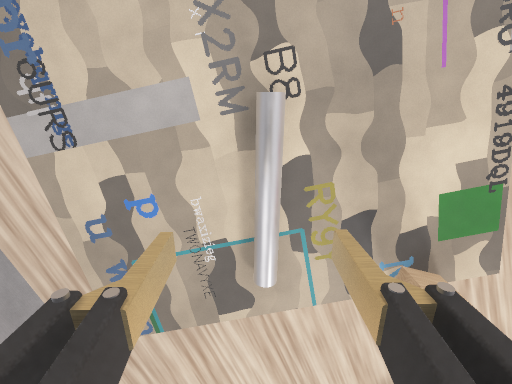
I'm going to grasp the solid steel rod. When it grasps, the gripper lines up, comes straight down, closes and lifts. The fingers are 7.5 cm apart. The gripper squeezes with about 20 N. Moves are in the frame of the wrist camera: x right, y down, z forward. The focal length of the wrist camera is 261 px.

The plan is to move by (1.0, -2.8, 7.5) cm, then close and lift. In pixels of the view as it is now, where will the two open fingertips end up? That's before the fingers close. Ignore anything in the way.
(218, 189) and (317, 188)

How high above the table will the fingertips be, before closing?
1.0 cm

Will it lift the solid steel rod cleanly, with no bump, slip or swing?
Yes.
